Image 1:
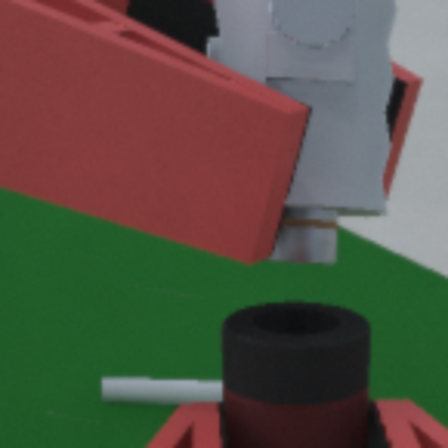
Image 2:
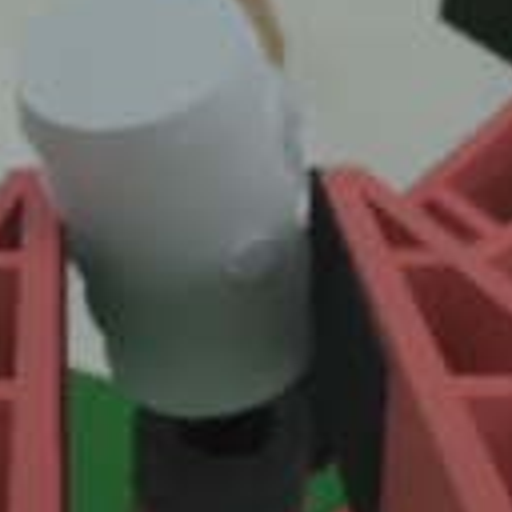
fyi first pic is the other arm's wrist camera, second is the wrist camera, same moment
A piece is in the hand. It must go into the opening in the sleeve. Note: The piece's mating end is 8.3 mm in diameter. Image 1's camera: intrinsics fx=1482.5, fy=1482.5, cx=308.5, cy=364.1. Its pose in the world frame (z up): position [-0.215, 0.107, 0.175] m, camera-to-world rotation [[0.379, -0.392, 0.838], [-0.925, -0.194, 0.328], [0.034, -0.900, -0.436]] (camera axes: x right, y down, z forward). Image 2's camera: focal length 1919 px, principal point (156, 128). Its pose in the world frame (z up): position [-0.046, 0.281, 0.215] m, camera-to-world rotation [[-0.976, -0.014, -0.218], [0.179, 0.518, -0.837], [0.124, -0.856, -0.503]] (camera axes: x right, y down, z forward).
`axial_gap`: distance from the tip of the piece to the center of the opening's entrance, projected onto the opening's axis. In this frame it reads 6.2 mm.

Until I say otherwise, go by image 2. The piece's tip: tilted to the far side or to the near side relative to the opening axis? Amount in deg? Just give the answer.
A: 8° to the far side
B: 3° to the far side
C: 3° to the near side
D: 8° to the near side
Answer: A
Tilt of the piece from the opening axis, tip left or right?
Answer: right
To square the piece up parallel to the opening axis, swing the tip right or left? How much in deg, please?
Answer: left, 14°
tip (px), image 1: (294, 262)
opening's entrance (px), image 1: (296, 321)
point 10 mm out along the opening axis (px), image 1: (297, 226)
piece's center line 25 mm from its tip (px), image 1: (305, 13)
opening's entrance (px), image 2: (223, 421)
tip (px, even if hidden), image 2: (226, 368)
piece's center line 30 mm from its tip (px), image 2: (146, 104)
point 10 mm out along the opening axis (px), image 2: (229, 331)
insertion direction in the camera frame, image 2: [-0.03, 0.82, 0.58]
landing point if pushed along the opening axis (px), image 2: (223, 423)
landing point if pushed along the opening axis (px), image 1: (294, 321)
